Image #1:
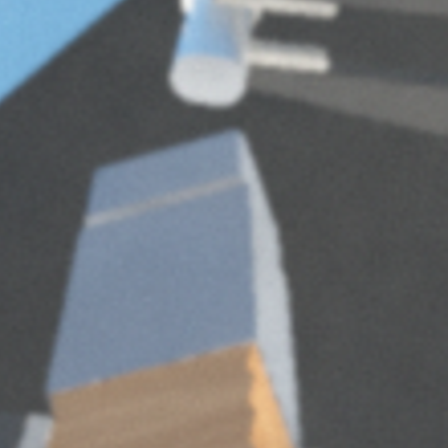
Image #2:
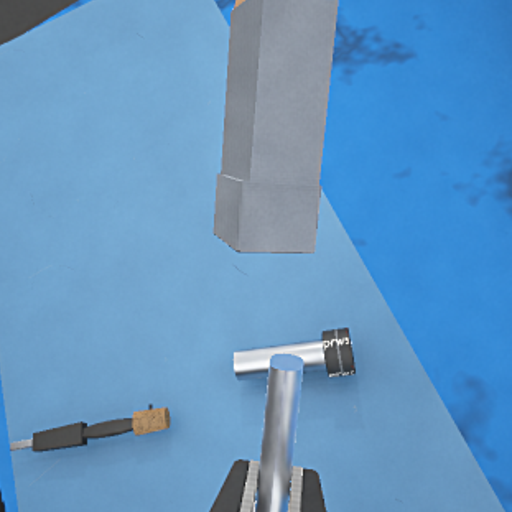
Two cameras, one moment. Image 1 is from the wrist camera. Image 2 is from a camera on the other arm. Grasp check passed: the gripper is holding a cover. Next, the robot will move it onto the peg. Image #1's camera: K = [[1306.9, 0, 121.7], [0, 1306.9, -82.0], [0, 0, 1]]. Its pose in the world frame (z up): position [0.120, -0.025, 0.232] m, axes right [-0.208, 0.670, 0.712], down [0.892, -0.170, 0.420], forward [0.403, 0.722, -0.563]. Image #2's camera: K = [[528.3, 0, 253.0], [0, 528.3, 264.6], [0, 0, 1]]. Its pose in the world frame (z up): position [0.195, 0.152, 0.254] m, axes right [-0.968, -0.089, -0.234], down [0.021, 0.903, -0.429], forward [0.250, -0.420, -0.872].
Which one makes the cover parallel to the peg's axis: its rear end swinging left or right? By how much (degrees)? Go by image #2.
0°

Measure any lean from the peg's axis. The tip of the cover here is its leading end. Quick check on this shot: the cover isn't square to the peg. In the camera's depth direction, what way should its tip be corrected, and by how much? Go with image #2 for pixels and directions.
Toward the camera, 3°

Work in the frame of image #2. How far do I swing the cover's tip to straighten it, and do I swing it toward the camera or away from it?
3°, toward the camera

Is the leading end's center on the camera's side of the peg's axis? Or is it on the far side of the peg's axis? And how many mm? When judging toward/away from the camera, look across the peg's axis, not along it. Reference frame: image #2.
Far side, 1 mm

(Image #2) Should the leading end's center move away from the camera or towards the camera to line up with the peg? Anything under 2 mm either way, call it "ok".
ok

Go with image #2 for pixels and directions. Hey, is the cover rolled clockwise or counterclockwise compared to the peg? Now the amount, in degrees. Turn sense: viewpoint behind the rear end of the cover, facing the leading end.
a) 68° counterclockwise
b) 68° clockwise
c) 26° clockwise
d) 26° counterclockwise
d
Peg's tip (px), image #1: [208, 79]
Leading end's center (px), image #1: [186, 205]
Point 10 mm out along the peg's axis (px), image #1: [203, 104]
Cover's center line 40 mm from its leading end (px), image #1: [176, 383]
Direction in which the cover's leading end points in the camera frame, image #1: [0.07, -0.25, 0.97]
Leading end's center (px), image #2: [261, 243]
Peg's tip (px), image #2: [286, 361]
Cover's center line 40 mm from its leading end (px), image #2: [277, 45]
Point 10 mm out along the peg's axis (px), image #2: [291, 318]
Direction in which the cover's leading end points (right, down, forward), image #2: [-0.08, 0.97, 0.23]
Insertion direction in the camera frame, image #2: [-0.09, 0.98, 0.17]
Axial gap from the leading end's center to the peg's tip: 26 mm
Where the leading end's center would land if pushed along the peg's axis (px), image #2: [250, 357]
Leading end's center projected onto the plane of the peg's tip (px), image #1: [200, 128]
